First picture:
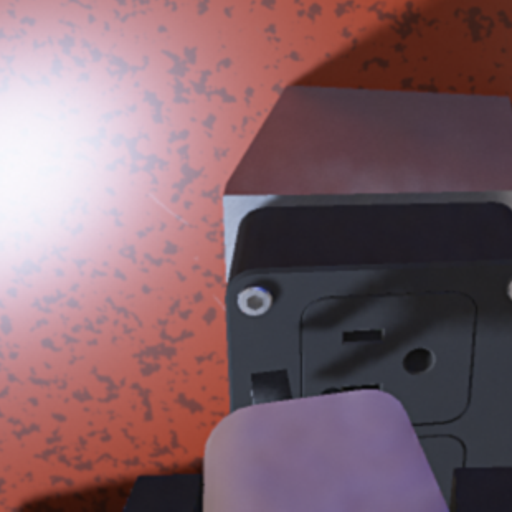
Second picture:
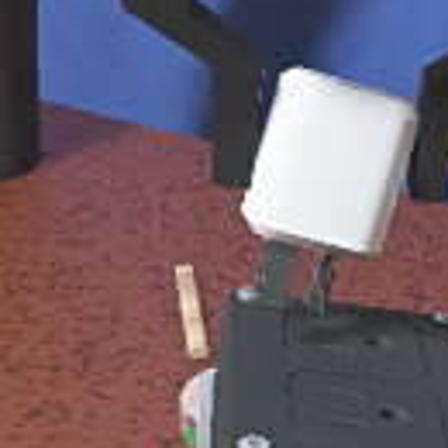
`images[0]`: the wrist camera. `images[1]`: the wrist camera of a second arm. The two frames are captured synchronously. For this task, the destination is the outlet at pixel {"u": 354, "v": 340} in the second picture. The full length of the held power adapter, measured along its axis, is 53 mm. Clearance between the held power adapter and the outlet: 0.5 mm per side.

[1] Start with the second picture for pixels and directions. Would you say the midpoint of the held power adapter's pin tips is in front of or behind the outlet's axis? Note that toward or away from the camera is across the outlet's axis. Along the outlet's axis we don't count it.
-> in front
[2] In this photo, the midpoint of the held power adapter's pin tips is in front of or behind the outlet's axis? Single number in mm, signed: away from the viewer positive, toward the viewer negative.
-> -4
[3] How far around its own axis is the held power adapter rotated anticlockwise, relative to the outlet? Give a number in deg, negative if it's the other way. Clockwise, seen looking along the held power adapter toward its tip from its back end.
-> 0
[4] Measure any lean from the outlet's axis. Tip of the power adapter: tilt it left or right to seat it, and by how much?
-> Right by 6°
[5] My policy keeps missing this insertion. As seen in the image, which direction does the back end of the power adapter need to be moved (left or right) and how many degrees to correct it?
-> Left, 6 degrees
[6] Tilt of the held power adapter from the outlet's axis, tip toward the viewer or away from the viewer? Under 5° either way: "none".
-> toward
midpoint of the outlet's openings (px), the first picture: (389, 363)
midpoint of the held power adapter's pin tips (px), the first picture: (298, 402)
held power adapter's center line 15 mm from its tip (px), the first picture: (307, 449)
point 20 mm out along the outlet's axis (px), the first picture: (398, 436)
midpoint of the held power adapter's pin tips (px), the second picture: (288, 306)
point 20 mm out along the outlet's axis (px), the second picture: (370, 263)
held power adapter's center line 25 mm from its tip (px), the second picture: (318, 204)
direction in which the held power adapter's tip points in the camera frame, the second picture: [-0.29, 0.94, 0.15]
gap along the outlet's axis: 7 mm
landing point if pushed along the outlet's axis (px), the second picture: (283, 334)
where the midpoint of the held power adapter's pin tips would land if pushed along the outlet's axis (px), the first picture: (299, 376)
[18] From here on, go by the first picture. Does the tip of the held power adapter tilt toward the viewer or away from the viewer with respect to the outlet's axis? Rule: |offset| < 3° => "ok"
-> away
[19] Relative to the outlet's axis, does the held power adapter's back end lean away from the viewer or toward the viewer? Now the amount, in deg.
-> 9° toward
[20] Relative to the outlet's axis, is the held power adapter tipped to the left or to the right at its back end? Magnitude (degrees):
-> 8° right
